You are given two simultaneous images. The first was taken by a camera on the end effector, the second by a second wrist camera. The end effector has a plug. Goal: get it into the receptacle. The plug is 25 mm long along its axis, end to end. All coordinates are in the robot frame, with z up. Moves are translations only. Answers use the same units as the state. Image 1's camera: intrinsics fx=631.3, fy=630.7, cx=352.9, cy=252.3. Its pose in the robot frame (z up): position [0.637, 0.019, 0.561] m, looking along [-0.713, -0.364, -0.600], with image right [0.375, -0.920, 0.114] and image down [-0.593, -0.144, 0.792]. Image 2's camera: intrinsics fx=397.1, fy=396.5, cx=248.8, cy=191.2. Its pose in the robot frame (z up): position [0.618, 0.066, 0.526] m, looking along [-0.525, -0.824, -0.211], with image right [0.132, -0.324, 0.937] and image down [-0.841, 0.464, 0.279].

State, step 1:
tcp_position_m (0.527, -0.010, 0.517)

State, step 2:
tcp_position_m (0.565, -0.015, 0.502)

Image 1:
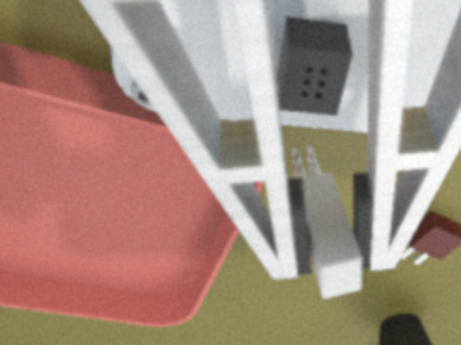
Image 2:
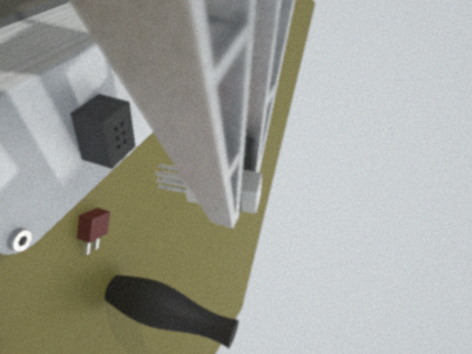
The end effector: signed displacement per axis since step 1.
(0.038, -0.005, -0.015)

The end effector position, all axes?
(0.565, -0.015, 0.502)
